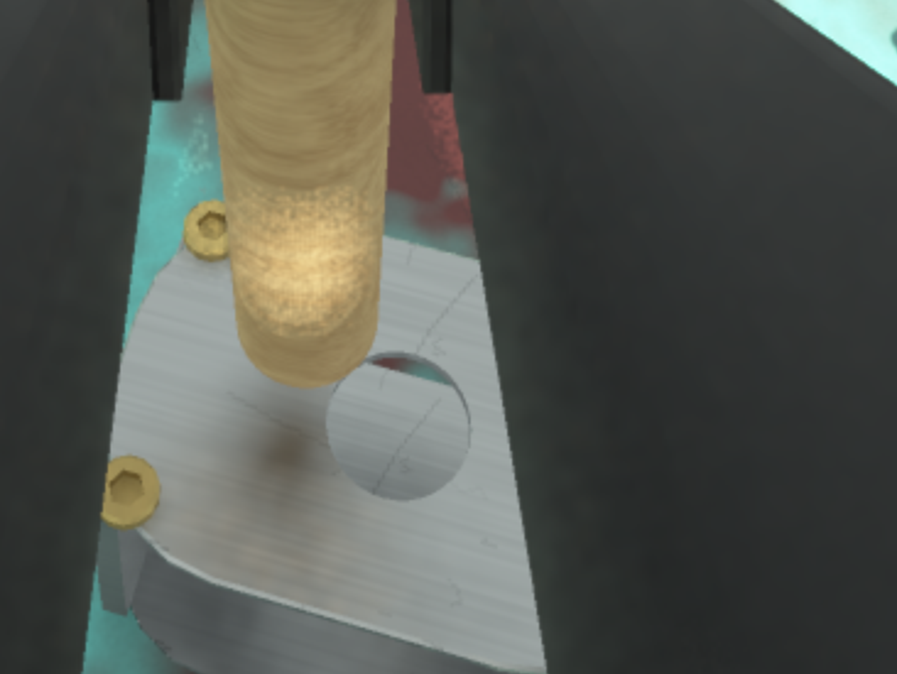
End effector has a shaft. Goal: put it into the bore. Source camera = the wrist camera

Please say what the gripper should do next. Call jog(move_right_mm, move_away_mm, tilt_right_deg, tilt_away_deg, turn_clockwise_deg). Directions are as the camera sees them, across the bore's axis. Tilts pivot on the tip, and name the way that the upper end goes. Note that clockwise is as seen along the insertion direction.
jog(11.3, -1.7, 4, 0, 0)
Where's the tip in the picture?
[307, 316]
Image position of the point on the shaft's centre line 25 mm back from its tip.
[304, 196]
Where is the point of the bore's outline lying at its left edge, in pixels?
[327, 408]
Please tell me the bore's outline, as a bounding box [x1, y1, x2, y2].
[326, 352, 471, 500]
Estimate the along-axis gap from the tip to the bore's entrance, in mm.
18 mm
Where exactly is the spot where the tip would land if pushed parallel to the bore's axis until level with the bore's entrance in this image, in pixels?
[298, 385]
